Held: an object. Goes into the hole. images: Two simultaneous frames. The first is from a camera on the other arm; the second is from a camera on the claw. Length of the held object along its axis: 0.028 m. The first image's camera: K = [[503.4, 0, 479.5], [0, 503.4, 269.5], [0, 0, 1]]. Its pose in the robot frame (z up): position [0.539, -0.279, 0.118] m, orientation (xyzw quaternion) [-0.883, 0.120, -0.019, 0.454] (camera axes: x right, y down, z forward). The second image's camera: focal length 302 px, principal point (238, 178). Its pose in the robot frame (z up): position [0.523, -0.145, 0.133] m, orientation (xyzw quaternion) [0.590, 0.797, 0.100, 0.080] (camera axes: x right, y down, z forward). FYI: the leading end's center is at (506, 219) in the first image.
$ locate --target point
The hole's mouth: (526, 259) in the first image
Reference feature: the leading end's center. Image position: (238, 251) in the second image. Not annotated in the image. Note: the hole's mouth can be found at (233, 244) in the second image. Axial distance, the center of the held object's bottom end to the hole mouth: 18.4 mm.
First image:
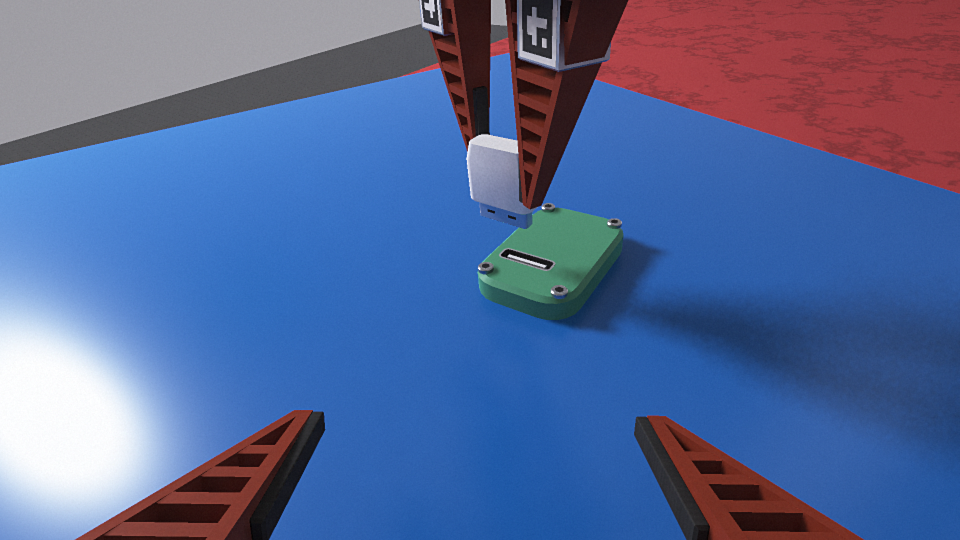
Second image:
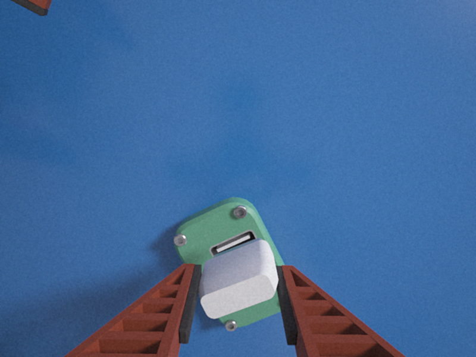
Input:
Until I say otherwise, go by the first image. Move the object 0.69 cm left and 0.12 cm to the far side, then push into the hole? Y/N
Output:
No. That move goes the wrong way. Twist the object 3° counterclockwise, as seen from its back end. Shift the object 0.69 cm right and 0.12 cm to the far side. Then slide it straight in.
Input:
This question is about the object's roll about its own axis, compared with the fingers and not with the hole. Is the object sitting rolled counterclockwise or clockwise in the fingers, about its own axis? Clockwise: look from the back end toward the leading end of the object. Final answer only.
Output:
counterclockwise
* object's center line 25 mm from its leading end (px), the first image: (501, 153)
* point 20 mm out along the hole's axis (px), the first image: (525, 212)
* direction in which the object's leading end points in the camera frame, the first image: [0.09, 0.79, 0.60]
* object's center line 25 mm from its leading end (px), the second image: (237, 290)
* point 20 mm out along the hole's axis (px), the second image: (231, 268)
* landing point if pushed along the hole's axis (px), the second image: (239, 231)
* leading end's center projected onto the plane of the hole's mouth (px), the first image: (508, 261)
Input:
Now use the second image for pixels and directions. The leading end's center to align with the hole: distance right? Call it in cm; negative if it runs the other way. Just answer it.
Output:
-0.25
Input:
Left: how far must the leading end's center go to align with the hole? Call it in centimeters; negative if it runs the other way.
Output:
0.25
